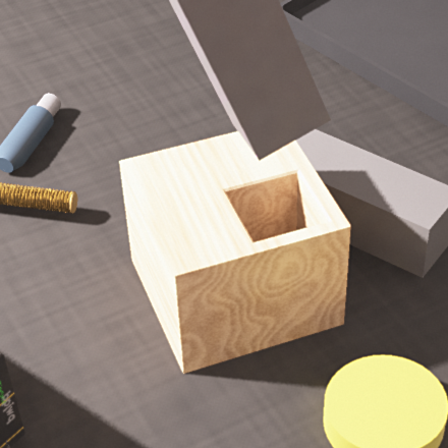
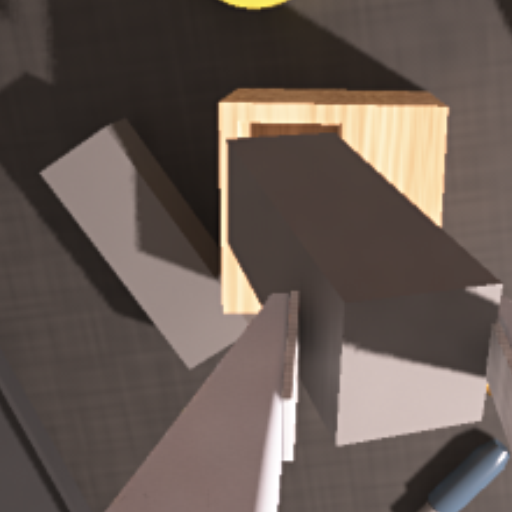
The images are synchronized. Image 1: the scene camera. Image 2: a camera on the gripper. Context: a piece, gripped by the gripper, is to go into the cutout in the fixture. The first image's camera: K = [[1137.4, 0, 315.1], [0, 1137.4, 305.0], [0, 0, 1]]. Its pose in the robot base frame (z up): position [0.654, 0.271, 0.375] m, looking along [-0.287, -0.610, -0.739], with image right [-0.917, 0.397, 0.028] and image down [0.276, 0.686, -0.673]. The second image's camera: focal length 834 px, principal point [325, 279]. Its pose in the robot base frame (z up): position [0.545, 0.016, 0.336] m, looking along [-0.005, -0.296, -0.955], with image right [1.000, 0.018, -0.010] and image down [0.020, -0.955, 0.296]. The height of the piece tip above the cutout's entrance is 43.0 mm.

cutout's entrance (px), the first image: [276, 204]
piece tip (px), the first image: [280, 121]
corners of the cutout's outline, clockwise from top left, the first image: [225, 189], [297, 170], [328, 220], [253, 241]
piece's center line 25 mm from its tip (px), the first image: [254, 66]
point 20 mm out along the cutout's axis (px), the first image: [276, 165]
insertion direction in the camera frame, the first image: [-0.03, 0.67, 0.74]
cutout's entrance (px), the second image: [289, 172]
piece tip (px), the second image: [280, 188]
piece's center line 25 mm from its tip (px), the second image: [309, 225]
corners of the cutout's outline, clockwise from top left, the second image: [239, 122], [339, 124], [337, 221], [241, 219]
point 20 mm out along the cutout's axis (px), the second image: [285, 184]
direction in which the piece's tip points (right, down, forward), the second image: [-0.32, -0.44, 0.84]
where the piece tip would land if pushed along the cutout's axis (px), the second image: [289, 162]
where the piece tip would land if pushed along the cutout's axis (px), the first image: [279, 210]
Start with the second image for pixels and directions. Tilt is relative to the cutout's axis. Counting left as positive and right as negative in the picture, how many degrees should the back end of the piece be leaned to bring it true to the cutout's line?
19.0°
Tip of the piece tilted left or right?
Left
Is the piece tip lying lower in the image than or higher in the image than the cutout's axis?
higher
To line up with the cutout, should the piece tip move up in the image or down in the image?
down
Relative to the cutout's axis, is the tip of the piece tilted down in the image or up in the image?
up
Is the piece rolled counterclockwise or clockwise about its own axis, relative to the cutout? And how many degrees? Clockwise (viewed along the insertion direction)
0.1° counterclockwise
